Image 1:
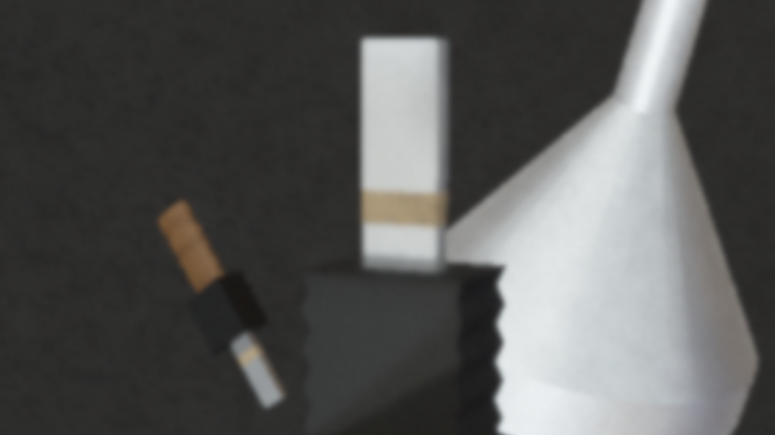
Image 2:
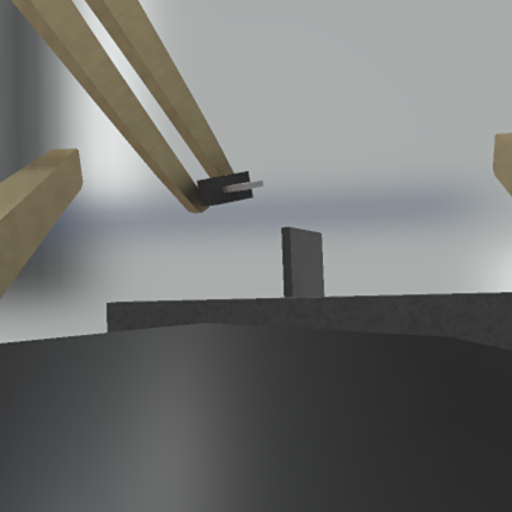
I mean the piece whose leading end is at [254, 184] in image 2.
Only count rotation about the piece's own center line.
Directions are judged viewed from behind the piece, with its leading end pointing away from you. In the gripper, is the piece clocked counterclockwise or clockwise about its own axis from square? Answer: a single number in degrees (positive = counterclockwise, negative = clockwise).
25
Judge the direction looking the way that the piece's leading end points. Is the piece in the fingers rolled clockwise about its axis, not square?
No
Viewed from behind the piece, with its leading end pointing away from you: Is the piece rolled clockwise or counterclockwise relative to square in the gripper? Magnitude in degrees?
Counterclockwise, 25 deg
